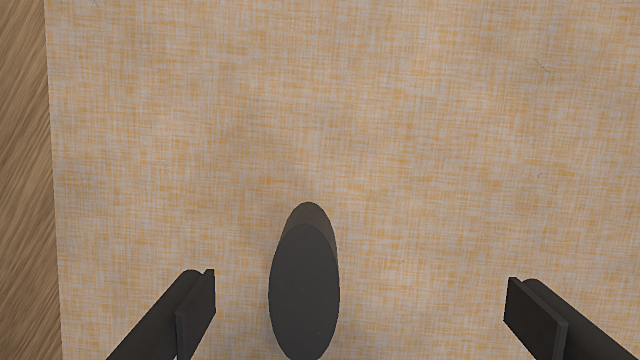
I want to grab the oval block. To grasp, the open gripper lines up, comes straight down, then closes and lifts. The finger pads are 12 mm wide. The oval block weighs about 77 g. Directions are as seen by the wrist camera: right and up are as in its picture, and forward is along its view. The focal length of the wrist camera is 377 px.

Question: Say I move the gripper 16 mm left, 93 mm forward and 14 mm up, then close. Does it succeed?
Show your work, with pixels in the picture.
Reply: Open fingertips: (234, 209) and (382, 212)
Their height above the table: 28 mm
Way in: clear.
The fingers overlap it by 14 mm from their tips.
They meet a corner or a slope.
That's too steep for friction to hold.
Answer: No.

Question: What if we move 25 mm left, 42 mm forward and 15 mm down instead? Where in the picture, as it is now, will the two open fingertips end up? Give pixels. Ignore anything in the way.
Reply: (180, 298) and (381, 304)

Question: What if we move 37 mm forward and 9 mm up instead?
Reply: (244, 234) and (453, 240)

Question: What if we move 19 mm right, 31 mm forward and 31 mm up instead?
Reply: (295, 173) and (514, 178)

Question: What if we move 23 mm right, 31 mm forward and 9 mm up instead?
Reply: (307, 238) and (527, 244)

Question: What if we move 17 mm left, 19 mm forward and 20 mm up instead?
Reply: (175, 206) and (417, 212)

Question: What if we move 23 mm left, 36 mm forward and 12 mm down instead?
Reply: (179, 295) and (389, 301)

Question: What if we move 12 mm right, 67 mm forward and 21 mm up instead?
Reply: (284, 196) and (455, 200)

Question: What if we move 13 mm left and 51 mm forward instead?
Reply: (219, 252) and (408, 257)
